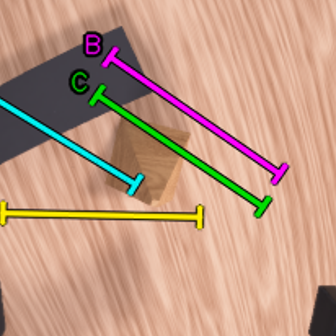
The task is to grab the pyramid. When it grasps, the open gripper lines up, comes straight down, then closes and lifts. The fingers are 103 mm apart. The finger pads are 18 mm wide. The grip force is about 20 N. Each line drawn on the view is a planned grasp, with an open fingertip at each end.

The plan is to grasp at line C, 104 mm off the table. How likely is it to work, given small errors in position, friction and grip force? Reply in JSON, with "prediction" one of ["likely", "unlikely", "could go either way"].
{"prediction": "unlikely"}
